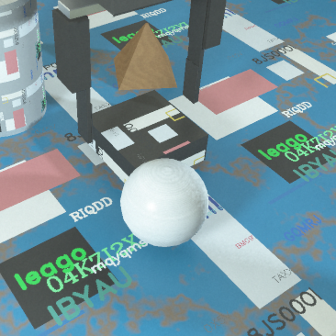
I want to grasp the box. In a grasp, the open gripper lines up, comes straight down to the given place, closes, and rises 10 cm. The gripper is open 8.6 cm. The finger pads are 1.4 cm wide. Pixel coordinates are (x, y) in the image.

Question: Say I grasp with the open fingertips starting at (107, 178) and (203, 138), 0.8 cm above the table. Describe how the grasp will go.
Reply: It's held firmly, and lifts cleanly.
